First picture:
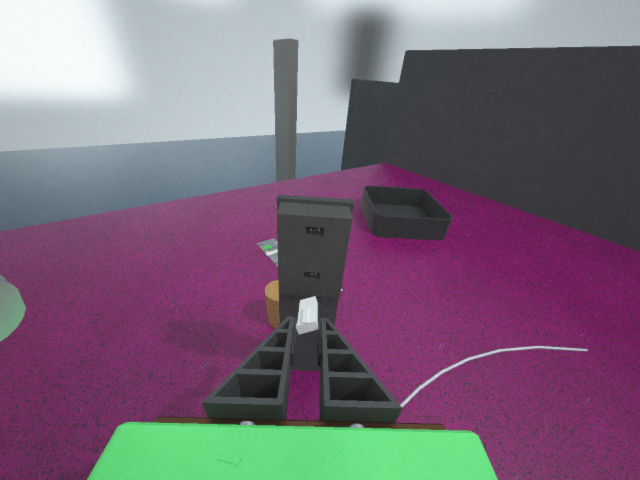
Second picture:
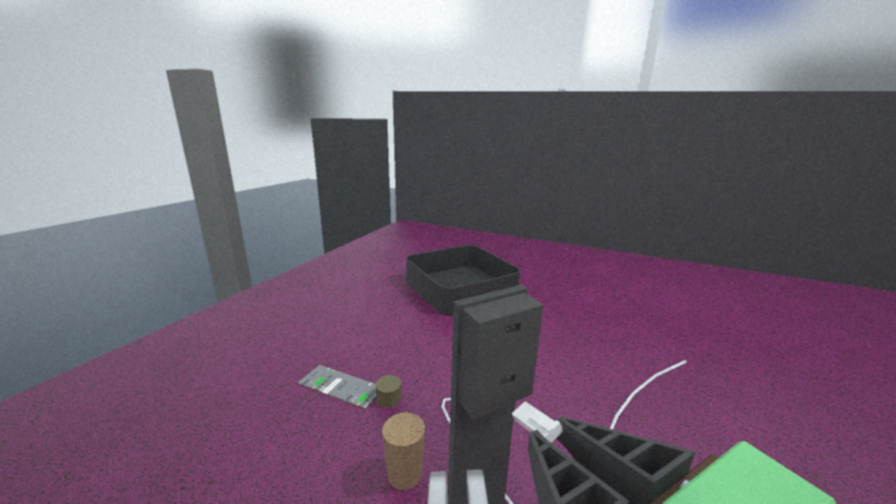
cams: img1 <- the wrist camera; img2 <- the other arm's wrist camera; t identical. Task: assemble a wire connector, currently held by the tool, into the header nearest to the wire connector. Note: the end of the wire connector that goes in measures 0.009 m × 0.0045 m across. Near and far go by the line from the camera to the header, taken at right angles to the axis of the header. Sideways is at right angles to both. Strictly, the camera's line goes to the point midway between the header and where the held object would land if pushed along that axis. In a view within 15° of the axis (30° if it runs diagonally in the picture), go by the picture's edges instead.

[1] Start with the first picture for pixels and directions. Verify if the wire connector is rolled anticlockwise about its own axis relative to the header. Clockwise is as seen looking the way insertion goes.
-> yes
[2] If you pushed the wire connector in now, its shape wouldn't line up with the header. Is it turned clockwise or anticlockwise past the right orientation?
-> It's turned anticlockwise past it.
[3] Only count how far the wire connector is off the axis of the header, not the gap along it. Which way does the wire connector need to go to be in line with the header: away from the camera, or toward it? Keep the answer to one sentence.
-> It needs to go toward the camera.
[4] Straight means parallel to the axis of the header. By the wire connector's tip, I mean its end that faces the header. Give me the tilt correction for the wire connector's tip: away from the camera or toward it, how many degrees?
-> Toward the camera, 14°
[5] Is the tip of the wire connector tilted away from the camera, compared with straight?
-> Yes
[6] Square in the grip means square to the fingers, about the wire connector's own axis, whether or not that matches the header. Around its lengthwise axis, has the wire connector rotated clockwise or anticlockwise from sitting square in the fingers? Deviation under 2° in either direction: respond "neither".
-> anticlockwise
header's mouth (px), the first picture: [311, 275]
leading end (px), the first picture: [308, 301]
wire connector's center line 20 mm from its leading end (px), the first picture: [307, 324]
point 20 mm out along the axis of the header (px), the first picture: [310, 300]
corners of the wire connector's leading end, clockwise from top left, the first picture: [300, 300], [315, 295], [317, 302], [302, 306]
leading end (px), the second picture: [519, 410]
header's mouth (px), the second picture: [507, 380]
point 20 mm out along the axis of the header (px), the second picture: [534, 406]
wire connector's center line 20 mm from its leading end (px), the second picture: [548, 431]
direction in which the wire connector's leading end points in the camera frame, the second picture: [-0.48, -0.09, 0.87]
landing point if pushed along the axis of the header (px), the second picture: [505, 395]
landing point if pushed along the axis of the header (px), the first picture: [309, 286]
